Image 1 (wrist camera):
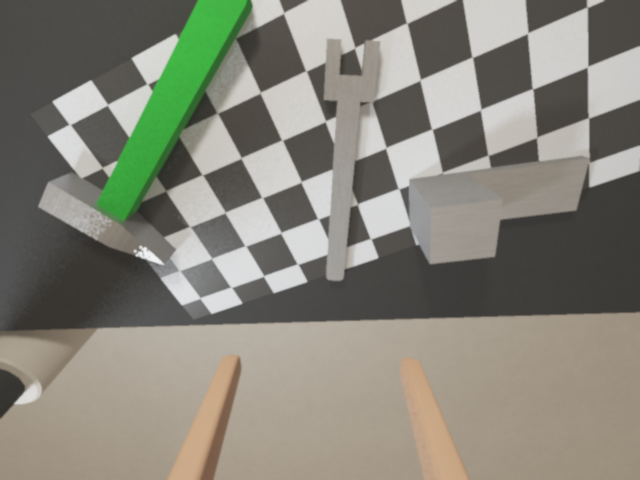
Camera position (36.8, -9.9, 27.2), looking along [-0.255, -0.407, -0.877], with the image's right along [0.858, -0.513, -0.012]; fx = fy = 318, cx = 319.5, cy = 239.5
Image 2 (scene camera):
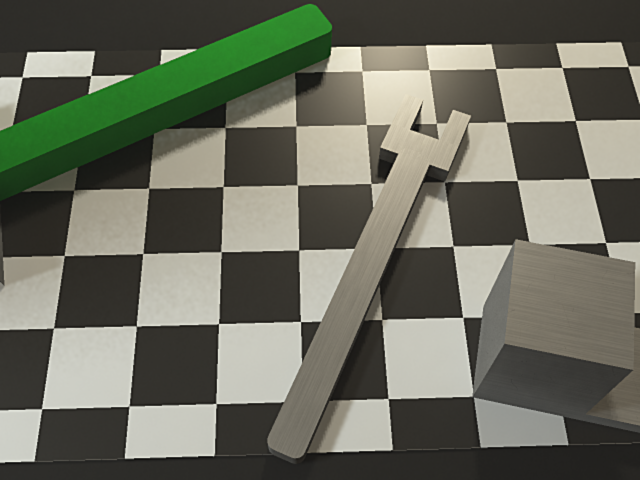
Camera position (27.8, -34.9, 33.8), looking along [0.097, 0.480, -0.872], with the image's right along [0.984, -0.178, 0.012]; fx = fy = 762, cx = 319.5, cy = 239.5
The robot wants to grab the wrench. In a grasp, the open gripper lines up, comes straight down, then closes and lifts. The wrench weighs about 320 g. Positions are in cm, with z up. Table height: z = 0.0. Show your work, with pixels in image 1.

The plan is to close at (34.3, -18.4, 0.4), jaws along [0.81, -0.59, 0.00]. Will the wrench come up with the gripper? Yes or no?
Open fingertips: (317, 175) and (381, 181)
Their height above the table: 0.4 cm
Way in: clear.
The fingers overlap it by 0.6 cm from their tips.
Width at the pads: 1.7 cm
Once gripped, the pads press on it head-on.
Weight: about 320 g
Center of mass: (343, 169), 0.8 cm horizontally from the middle of where it's gripped
The pads can hold that.
Answer: Yes
